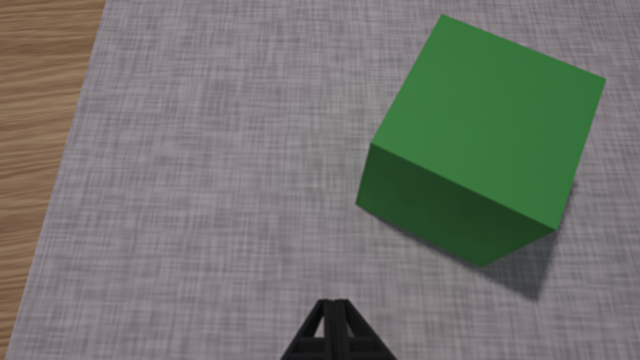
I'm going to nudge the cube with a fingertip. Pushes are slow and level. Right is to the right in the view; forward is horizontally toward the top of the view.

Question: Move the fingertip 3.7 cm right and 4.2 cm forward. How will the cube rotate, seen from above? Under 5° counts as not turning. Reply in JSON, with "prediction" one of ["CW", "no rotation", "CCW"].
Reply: {"prediction": "no rotation"}

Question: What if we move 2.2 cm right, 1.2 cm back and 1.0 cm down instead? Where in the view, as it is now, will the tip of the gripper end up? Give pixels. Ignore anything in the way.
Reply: [396, 346]
